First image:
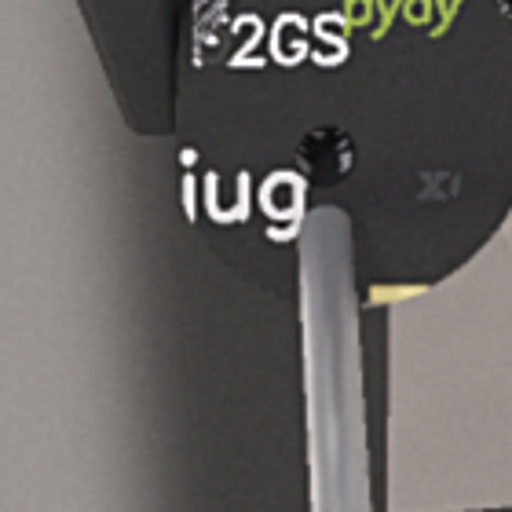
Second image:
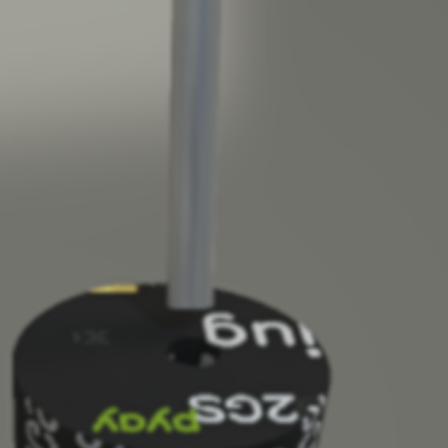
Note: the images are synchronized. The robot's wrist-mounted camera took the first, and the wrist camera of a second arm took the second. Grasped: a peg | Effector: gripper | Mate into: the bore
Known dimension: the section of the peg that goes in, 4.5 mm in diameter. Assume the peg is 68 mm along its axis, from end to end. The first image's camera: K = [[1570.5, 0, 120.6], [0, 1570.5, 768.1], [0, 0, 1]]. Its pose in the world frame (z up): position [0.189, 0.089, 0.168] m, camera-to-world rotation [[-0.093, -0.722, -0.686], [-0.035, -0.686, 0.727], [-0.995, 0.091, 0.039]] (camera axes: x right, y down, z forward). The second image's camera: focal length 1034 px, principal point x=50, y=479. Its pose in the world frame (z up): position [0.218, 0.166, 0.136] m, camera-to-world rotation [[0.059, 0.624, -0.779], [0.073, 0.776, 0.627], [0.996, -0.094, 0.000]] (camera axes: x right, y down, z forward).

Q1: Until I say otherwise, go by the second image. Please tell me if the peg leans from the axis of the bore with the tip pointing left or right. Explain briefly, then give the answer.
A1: Tip at x=189, y=305
20 mm back along its center line: x=194, y=88
If it were straight, that would be at x=209, y=100
The difference has a component of 16.2 px left
At about 11.24 px/mm, that's 16.2 / 11.24 = 1.4 mm
Its back end leans asin(1.4 / 20) = 4° that way, so its tip points right
Final answer: Right
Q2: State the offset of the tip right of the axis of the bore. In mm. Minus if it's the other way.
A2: -0.8
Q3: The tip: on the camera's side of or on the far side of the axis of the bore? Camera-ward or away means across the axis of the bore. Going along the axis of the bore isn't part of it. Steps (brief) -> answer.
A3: The second image: tip at x=189, y=305, bore at x=193, y=351
The first image: tip at x=324, y=226, bore at x=325, y=157
Let g be the gap along the axis, d the offset away from the second image's camera, and s the offset to the right in the second image
s ≈ -0.8 mm
In the second image it looks 4.4 mm out along the axis: 0.85 g + 0.52 d = 4.4
In the first image it looks 5.4 mm out along the axis: 0.39 g + 0.87 d - 0.31 s = 5.4
Solving: g = 2.1 mm, d = 5.0 mm
Final answer: Far side
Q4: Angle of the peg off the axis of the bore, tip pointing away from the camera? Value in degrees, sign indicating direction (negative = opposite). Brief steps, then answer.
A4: If it were straight, the peg would be seen about 61° from end-on
It's seen about 82° from end-on
Its back end leans 82 - 61 = 21° away from the camera, so its tip points towards the camera
Final answer: -21
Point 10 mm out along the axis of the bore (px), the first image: x=332, y=208
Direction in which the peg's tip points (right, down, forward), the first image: [0.01, -0.91, 0.42]
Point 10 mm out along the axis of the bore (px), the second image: x=203, y=256
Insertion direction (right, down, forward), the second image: [0.00, 0.78, 0.63]
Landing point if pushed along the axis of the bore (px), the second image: x=187, y=324
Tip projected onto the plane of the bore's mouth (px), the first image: x=322, y=215
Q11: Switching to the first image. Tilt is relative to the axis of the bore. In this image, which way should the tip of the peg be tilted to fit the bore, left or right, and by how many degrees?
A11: Left, 3 degrees
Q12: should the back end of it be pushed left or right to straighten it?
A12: right
